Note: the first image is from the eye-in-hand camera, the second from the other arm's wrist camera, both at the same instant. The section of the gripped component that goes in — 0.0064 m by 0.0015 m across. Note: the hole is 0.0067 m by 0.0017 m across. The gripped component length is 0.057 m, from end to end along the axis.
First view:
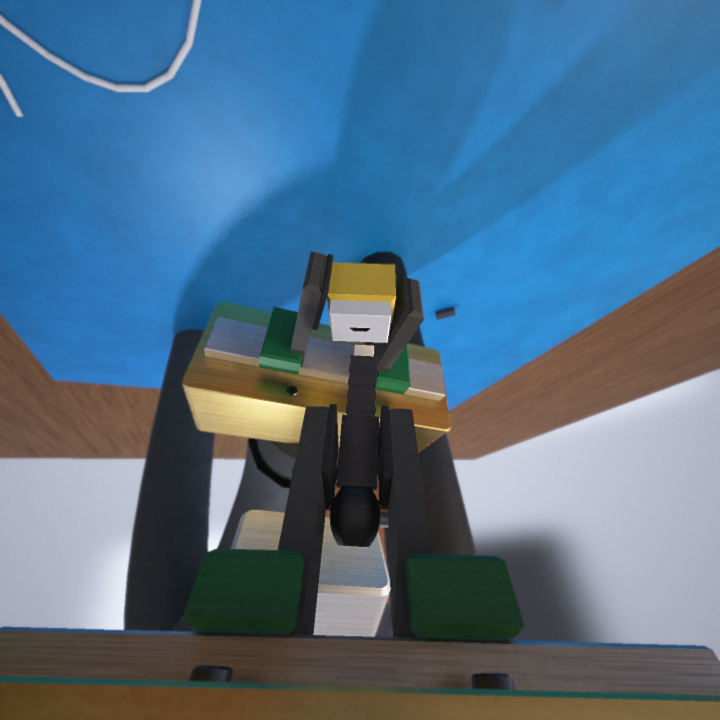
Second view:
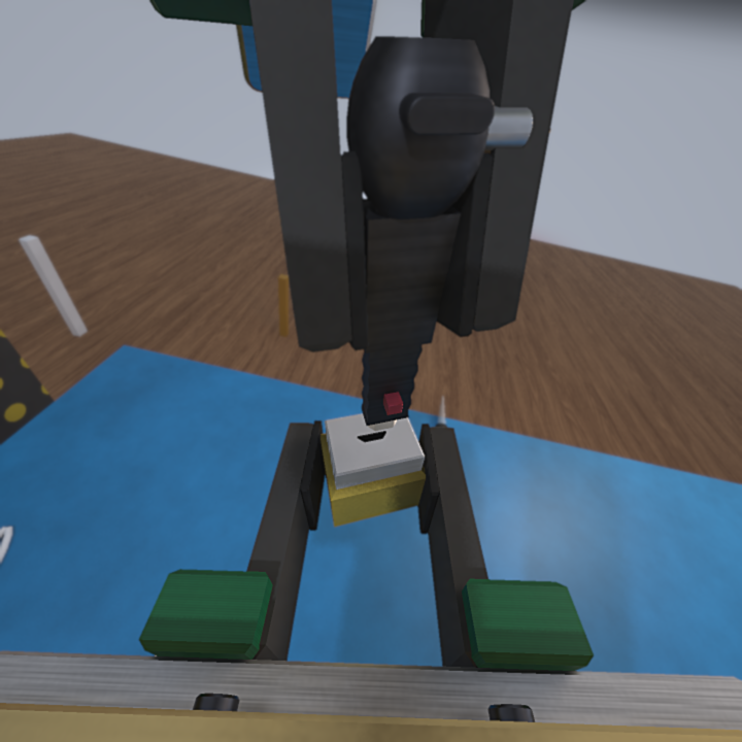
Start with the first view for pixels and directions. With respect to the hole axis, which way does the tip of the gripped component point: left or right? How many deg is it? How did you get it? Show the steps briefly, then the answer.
Tip at (364, 346)
50 mm back along its center line: (355, 513)
If it were straight, that would be at (358, 512)
The difference has a component of 3.1 px left
At about 4.0 px/mm, that's 3.1 / 4.0 = 0.8 mm
Its back end leans asin(0.8 / 50) = 1° that way, so its tip points right
Final answer: Right, 1 degree
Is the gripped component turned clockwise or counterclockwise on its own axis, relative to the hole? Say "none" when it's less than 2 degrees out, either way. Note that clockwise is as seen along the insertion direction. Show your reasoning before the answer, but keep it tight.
Across its tip, its midline runs from (354, 345) to (373, 346)
Matched to the hole, that would run from (354, 345) to (373, 346)
So it's rolled about 0°
Final answer: none
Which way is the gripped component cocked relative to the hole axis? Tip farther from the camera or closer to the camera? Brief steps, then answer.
If it were straight, the gripped component would be seen about 55° from end-on
It's seen about 58° from end-on
Its back end leans 58 - 55 = 3° farther from the camera, so its tip points closer to the camera
Final answer: Closer
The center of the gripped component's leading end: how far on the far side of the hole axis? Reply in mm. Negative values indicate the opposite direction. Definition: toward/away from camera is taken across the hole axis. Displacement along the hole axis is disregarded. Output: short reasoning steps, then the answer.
The first view: tip at (364, 346), hole at (359, 329)
The second view: tip at (383, 426), hole at (372, 437)
Let g be the gap along the axis, d the offset away from the first view's camera, and s the offset to the right in the first view
s ≈ 1.7 mm
In the first view it looks 5.4 mm out along the axis: 0.79 g + 0.61 d - 0.01 s = 5.4
In the second view it looks 2.3 mm out along the axis: 0.57 g - 0.78 d + 0.25 s = 2.3
Solving: g = 5.6 mm, d = 1.7 mm
Final answer: +1.7
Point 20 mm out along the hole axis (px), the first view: (357, 382)
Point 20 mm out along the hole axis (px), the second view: (376, 374)
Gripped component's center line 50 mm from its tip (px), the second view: (412, 141)
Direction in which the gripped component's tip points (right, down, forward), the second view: [-0.03, 0.69, 0.72]
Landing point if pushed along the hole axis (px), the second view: (381, 441)
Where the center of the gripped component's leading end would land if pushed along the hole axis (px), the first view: (364, 332)
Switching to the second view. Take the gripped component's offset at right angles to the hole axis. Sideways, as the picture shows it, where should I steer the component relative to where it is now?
Further left
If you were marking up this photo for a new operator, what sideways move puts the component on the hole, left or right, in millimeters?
Left, 2.1 mm
